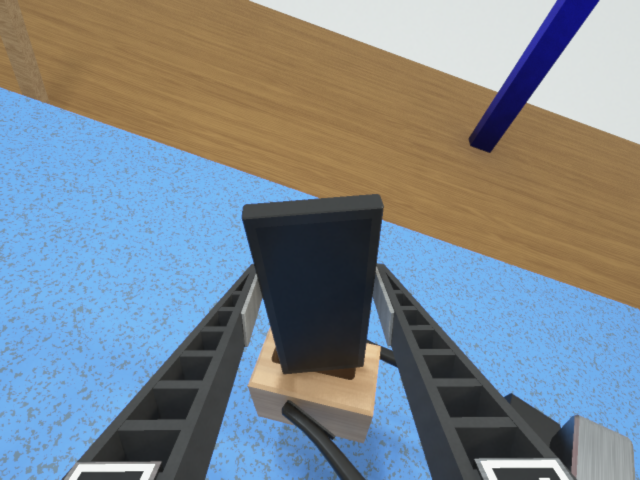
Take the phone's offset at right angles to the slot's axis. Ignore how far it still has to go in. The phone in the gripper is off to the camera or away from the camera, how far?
To the camera, 3.5 mm.
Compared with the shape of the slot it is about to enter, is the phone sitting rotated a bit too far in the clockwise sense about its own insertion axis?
No
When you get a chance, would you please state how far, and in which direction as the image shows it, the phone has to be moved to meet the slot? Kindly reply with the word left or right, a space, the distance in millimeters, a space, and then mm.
left 6.1 mm
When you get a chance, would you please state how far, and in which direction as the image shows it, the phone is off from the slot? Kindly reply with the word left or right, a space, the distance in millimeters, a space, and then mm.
right 6.1 mm
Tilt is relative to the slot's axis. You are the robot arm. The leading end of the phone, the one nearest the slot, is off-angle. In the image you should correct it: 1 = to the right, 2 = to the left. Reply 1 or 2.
2
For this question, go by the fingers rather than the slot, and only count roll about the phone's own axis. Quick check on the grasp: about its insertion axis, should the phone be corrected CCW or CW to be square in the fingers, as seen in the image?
CW
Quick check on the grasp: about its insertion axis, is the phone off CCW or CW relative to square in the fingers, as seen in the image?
CCW
